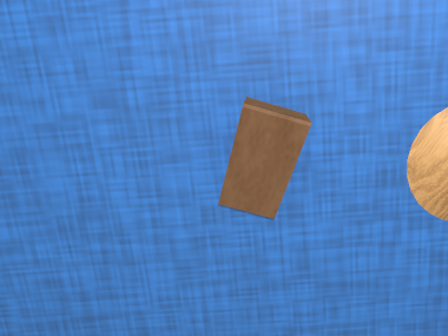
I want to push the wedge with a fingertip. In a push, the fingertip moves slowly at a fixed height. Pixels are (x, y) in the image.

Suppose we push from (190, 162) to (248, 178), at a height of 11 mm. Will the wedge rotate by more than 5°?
Yes
